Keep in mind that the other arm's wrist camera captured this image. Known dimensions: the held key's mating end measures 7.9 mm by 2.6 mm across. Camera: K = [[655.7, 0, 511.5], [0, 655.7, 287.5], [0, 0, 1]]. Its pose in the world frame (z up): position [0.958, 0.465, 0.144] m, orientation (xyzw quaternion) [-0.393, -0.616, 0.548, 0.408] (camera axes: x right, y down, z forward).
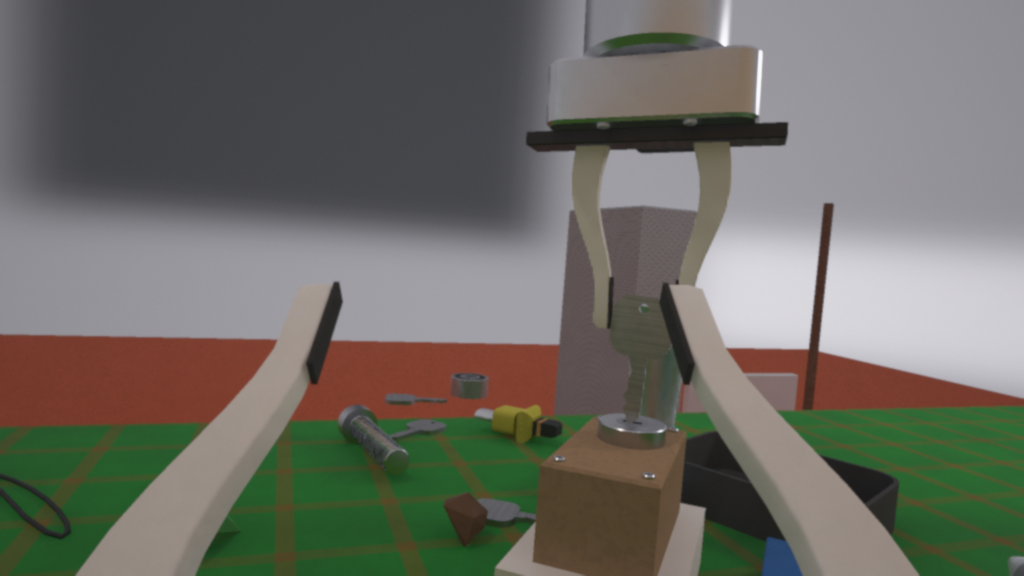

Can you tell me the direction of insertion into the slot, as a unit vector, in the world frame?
[0.00, 0.00, -1.00]
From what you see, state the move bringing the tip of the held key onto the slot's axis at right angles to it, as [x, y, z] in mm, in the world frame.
[-4.1, 0.6, 0.0]
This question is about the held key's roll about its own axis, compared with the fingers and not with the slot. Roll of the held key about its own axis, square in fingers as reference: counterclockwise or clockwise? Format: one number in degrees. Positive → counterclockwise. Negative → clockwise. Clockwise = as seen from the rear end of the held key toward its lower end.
0
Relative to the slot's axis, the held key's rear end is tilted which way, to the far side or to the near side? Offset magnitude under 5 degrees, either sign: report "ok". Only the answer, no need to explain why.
ok
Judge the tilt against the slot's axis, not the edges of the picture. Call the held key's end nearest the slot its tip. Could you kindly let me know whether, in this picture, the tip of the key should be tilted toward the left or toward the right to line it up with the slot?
The tip should be tilted toward the right.
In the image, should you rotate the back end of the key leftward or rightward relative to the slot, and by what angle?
Leftward, 3°
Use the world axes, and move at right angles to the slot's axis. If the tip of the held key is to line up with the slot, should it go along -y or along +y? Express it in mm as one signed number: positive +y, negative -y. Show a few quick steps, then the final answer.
Move right ≈ 1.3 mm, along [-0.17, 0.99, 0.00]
Move to the far side ≈ 3.9 mm, along [-0.99, -0.17, 0.00]
y: 1.3 × 0.99 + 3.9 × -0.17 = 0.6 mm
So: 0.6
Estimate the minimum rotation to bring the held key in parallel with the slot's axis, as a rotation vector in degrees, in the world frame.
[2, 2, 0]
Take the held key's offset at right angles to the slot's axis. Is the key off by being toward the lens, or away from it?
Toward the lens, 3.9 mm.
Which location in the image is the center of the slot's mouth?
(632, 422)
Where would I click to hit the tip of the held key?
(629, 422)
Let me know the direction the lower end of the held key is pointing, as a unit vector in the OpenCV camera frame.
[-0.12, 0.99, 0.05]
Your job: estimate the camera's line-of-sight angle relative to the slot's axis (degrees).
76 degrees
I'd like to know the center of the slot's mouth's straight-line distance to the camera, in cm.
29.0 cm
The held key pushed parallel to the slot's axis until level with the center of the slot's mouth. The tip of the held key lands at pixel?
(628, 424)
